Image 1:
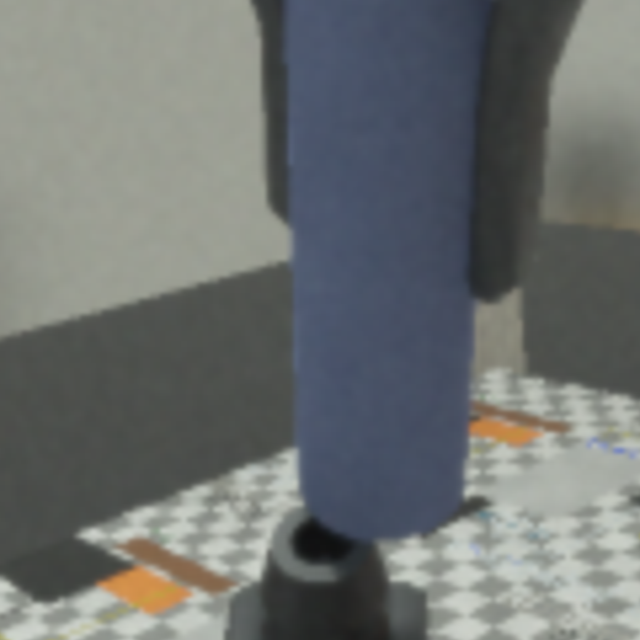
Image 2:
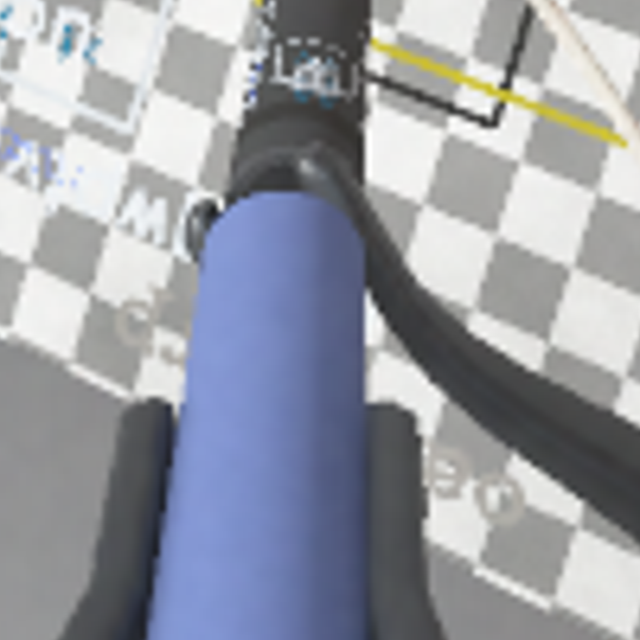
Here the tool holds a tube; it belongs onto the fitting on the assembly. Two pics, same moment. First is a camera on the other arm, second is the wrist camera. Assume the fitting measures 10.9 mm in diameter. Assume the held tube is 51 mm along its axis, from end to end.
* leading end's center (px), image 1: (382, 476)
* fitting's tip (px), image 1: (322, 540)
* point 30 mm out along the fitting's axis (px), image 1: (310, 238)
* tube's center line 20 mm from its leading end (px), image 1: (384, 294)
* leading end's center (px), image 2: (283, 259)
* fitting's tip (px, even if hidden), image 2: (278, 333)
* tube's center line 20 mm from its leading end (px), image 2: (273, 413)
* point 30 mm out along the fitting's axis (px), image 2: (247, 591)
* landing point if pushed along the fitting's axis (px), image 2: (284, 256)
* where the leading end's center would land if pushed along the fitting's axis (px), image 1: (382, 480)

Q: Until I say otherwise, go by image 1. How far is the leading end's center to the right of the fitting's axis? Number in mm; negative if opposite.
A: 5.2

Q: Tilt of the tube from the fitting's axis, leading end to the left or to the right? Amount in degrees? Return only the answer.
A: 1° left

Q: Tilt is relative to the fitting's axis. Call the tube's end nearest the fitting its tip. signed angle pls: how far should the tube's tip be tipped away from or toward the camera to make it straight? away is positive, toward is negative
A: -2°

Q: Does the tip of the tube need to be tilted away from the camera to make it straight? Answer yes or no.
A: no

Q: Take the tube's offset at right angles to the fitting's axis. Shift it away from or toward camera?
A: Toward
